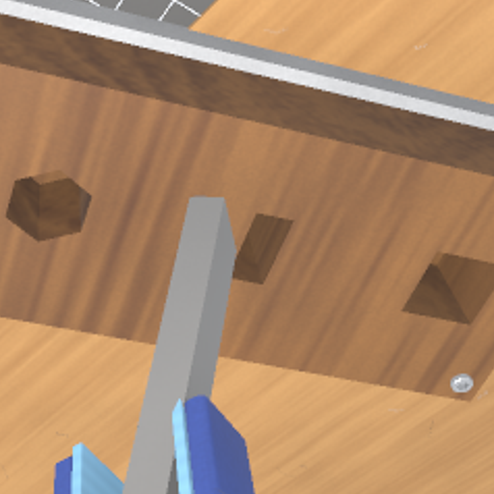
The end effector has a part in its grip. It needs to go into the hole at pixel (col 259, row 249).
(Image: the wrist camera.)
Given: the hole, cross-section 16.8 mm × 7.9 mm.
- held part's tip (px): [214, 220]
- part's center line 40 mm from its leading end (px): [173, 424]
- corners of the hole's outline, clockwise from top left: [256, 212], [294, 220], [263, 284], [227, 277]
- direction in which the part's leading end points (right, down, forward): [0.24, -0.74, 0.63]
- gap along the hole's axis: 11.6 mm
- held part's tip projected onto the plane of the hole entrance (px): [205, 185]
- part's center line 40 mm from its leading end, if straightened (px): [255, 386]

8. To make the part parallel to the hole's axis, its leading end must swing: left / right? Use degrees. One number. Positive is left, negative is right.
+20

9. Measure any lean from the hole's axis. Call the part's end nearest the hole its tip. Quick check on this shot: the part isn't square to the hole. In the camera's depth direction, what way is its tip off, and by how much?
Toward the camera, 11°

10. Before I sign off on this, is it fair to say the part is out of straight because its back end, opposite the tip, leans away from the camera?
Yes

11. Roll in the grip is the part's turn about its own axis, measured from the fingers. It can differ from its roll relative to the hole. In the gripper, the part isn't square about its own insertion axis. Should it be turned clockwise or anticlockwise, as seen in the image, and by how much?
anticlockwise, 21°

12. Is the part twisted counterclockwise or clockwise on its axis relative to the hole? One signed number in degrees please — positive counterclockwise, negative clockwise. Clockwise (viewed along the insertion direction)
+29

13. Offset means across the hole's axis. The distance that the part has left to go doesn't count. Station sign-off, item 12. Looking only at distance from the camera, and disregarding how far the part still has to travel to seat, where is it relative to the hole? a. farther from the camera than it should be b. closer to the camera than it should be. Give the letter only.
b

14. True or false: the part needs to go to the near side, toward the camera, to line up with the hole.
False
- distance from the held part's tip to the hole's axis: 19.9 mm
